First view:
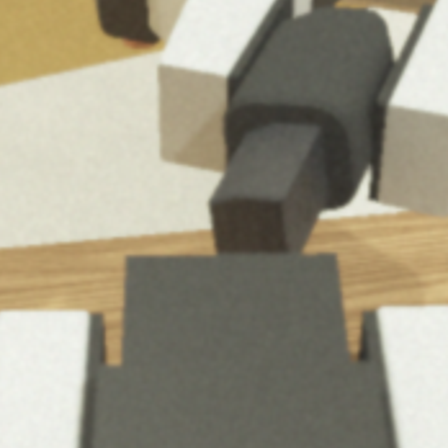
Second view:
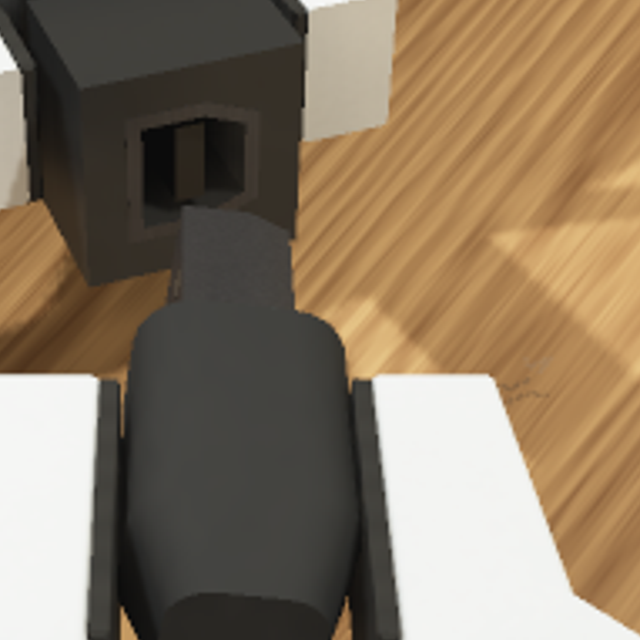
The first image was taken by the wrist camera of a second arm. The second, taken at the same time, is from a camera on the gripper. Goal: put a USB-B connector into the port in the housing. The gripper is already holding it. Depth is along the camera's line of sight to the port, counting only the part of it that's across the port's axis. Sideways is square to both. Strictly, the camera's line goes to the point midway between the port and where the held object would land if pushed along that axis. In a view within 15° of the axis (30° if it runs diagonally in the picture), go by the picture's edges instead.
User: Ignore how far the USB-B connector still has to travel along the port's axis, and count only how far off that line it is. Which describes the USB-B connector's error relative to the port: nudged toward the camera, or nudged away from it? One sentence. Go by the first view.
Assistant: It's nudged toward the camera.
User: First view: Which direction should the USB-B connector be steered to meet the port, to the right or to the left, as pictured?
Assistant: It should be steered to the left.
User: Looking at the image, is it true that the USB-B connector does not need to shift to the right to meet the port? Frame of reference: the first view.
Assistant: Yes
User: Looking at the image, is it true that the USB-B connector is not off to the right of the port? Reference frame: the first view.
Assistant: No
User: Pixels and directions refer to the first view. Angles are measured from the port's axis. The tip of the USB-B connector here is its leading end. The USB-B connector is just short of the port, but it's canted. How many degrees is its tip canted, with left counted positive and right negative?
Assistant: +20.0°
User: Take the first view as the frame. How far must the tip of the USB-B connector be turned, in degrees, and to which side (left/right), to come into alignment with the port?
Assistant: 20.0 degrees, right
